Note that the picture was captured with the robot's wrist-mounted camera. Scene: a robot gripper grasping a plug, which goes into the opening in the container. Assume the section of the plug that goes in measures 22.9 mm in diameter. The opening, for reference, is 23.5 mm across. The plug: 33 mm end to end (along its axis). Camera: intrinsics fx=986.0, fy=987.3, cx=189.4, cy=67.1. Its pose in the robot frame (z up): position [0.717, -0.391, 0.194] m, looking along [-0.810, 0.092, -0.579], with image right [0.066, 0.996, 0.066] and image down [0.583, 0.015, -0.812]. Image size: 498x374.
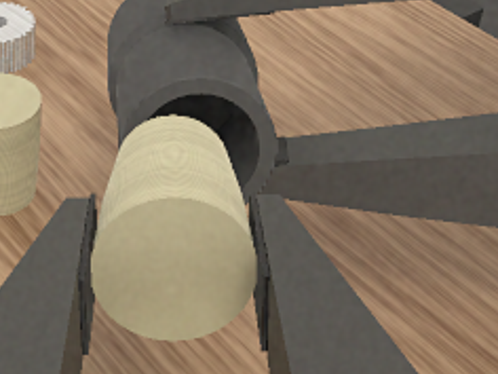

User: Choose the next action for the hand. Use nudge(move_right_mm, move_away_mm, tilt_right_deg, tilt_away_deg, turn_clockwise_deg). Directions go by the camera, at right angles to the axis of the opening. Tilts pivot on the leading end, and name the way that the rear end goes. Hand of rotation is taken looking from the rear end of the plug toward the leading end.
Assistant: nudge(5.2, 4.3, 4, -2, 0)
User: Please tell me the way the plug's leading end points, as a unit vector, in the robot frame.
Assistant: [-0.97, 0.06, -0.24]
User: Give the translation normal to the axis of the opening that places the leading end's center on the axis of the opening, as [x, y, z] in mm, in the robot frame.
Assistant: [0.9, 5.9, -3.0]
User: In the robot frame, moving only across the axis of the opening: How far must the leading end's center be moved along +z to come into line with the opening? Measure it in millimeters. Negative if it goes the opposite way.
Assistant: -3.0
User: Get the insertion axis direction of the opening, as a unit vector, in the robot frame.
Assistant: [-0.96, 0.00, -0.28]
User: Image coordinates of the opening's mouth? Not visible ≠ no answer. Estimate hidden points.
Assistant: (198, 151)
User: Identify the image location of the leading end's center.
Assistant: (172, 166)
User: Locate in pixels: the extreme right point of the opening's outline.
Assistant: (259, 140)
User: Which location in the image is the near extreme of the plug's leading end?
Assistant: (162, 116)
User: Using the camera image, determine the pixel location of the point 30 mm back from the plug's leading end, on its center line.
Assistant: (173, 261)
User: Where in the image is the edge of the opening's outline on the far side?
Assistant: (208, 206)
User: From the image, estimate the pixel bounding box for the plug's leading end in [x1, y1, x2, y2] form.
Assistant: [116, 115, 228, 215]
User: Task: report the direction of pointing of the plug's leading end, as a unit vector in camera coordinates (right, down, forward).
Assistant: [-0.02, -0.37, 0.93]
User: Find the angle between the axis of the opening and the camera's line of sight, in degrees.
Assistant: 25°
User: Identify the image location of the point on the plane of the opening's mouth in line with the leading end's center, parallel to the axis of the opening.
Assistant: (167, 136)
